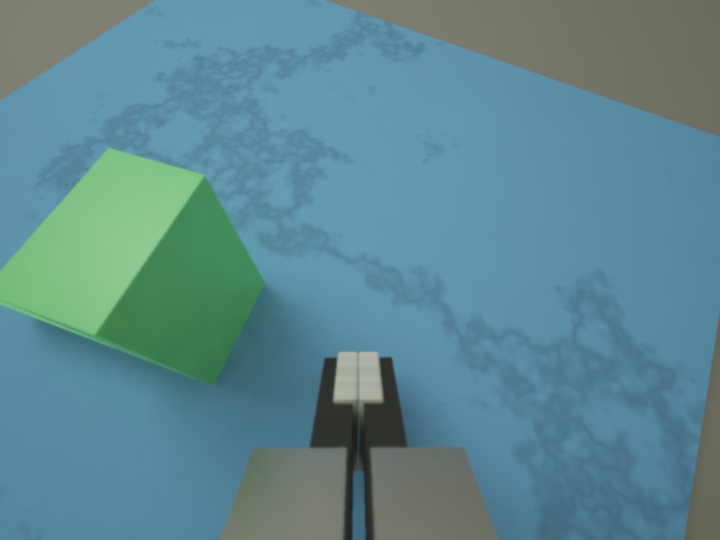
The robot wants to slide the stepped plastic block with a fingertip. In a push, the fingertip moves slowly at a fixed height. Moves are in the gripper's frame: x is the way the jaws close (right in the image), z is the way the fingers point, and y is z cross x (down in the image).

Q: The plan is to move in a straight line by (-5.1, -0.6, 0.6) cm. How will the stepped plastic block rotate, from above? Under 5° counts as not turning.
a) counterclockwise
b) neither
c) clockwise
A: c

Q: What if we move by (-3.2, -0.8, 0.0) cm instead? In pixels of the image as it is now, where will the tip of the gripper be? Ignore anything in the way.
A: (249, 362)

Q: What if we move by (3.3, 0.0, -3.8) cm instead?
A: (522, 496)
